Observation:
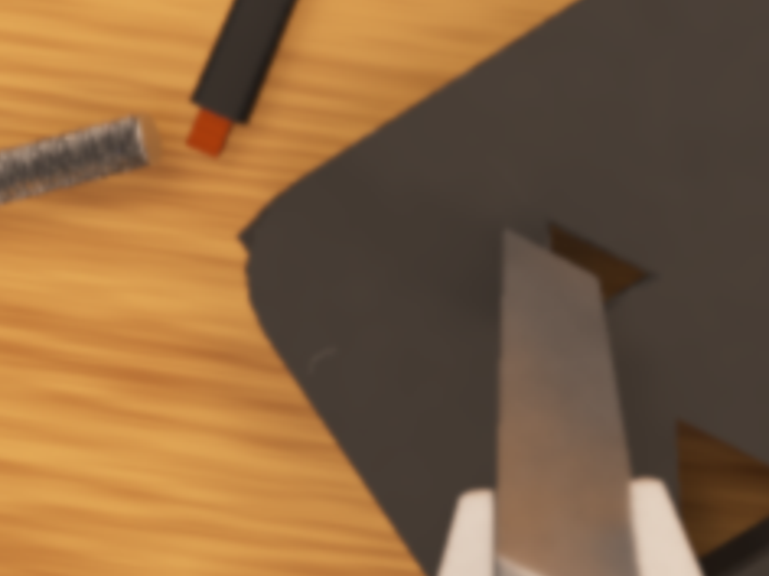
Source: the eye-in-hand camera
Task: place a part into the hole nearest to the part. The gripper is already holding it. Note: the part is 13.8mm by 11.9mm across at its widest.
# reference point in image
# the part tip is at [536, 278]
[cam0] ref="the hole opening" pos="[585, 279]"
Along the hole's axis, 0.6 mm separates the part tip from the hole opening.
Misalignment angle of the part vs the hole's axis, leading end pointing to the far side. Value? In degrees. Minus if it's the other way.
-1

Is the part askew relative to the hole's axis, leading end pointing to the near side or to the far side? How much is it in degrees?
1° to the near side

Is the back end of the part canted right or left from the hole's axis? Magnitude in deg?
4° right

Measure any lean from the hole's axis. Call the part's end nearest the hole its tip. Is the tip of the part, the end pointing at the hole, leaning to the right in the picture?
No

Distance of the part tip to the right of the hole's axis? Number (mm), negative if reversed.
-6.3

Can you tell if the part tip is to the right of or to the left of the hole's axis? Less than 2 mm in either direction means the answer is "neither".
Left
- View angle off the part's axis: 19°
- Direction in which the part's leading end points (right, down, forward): [-0.02, -0.10, 0.99]
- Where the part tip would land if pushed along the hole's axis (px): [536, 276]
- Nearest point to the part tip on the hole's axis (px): [585, 281]
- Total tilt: 4°
